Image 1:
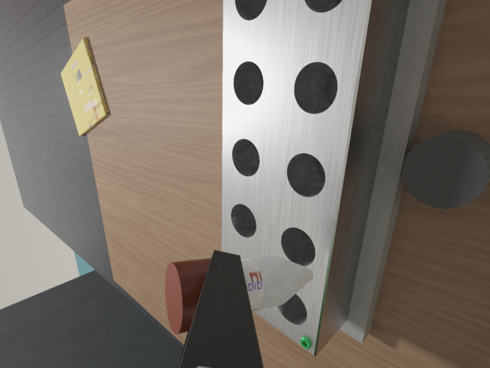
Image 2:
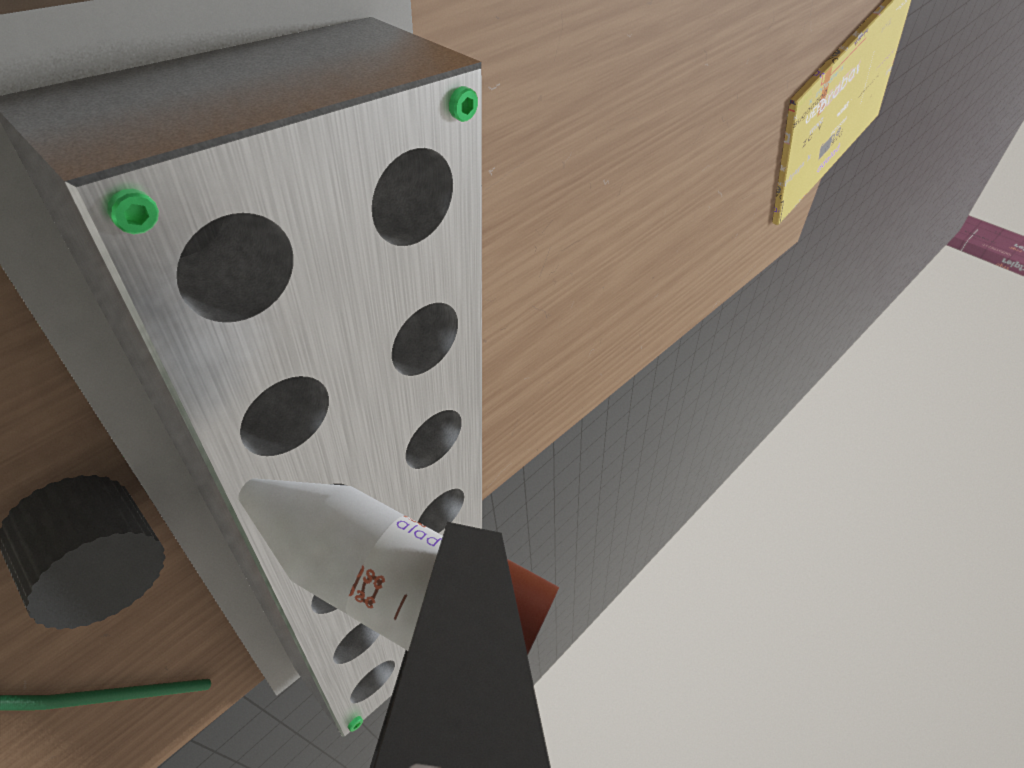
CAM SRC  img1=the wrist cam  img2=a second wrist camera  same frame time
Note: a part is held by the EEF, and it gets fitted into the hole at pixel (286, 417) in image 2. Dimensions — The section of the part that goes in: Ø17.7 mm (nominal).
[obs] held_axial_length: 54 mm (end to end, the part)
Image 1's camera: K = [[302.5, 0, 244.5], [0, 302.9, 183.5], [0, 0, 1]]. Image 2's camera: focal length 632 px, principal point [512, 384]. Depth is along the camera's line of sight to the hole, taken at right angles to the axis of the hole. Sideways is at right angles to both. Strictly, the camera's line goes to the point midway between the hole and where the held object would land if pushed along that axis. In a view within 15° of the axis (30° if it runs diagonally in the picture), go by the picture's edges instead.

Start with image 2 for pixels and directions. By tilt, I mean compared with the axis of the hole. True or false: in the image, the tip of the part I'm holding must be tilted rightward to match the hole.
True
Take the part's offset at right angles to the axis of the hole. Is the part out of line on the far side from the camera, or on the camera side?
On the camera side, 4.0 mm.
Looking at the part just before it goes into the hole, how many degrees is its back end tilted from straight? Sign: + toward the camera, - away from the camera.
-13°
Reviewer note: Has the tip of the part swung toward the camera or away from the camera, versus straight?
The tip has swung 13° toward the camera.
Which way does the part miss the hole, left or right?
left
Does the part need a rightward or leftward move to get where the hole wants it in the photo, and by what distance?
Rightward, 13.3 mm
